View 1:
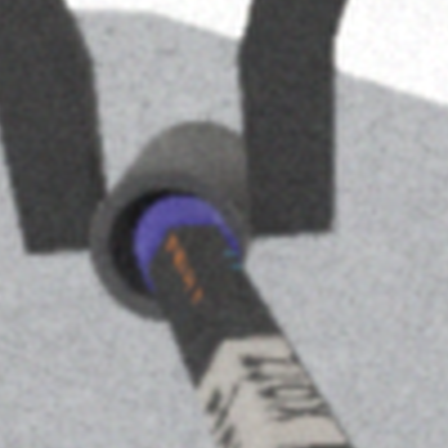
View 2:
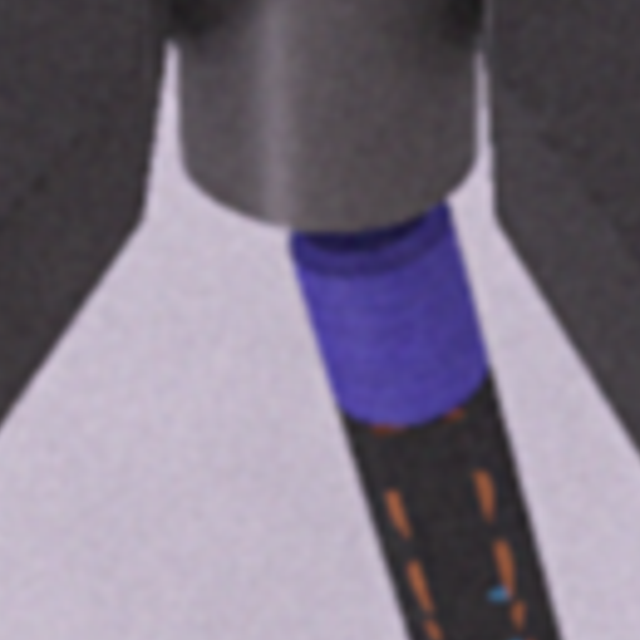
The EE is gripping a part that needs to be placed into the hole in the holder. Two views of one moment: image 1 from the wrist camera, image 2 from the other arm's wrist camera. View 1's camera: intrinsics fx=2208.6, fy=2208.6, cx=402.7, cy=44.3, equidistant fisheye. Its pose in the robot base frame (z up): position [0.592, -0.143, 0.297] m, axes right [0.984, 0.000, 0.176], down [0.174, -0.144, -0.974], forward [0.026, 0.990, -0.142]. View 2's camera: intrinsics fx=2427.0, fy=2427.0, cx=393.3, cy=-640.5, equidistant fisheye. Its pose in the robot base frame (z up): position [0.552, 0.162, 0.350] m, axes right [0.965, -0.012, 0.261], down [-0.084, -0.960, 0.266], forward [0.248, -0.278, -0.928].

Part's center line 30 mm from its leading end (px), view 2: [469, 581]
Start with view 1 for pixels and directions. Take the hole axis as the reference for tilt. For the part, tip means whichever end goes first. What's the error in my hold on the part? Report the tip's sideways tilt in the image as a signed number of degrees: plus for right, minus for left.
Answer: -11.9°
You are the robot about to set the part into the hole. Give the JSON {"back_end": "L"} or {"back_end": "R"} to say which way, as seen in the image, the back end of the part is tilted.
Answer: {"back_end": "R"}
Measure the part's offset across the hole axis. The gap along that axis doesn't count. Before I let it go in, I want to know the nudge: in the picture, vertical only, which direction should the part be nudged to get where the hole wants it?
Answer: Down
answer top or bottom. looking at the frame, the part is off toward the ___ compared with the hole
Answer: top
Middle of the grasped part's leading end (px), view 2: [365, 213]
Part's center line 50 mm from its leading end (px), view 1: [241, 359]
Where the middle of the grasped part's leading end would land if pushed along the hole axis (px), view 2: [365, 163]
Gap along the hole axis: 3 mm
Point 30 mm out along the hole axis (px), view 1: [129, 313]
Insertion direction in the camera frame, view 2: [0.00, -0.97, -0.25]
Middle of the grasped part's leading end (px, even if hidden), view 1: [181, 240]
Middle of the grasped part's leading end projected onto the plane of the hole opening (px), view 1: [184, 233]
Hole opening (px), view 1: [166, 246]
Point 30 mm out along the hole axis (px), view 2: [337, 541]
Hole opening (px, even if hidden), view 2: [329, 151]
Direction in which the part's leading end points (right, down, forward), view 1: [-0.20, -0.11, 0.97]
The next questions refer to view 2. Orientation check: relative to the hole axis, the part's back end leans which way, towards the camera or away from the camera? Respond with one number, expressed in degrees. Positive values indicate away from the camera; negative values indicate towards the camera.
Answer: 0.5
